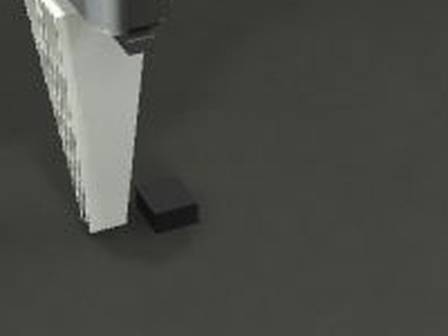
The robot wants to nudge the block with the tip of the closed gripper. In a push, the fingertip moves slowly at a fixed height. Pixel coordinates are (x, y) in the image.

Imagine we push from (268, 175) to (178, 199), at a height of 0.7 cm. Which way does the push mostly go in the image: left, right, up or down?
left

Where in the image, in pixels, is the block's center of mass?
(166, 204)

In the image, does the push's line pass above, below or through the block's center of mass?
Through it

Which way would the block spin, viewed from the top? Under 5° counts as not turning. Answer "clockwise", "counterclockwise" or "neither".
neither
